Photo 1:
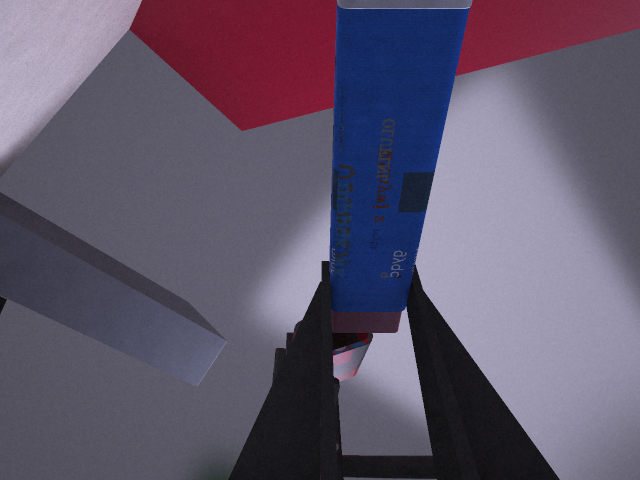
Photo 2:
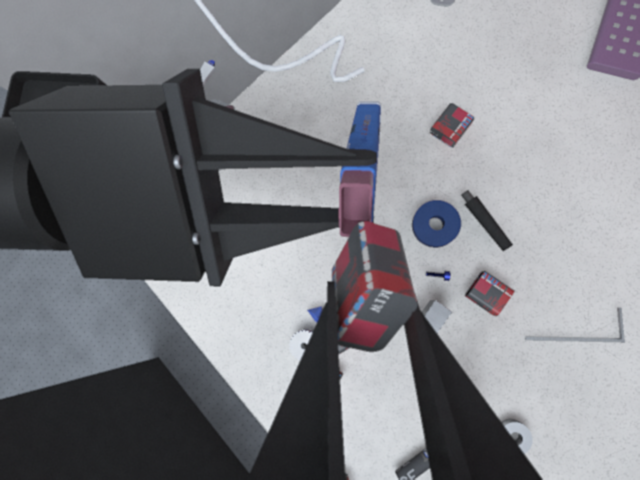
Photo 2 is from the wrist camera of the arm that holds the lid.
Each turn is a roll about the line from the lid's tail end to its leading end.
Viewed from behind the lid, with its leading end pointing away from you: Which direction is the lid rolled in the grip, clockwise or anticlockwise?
clockwise
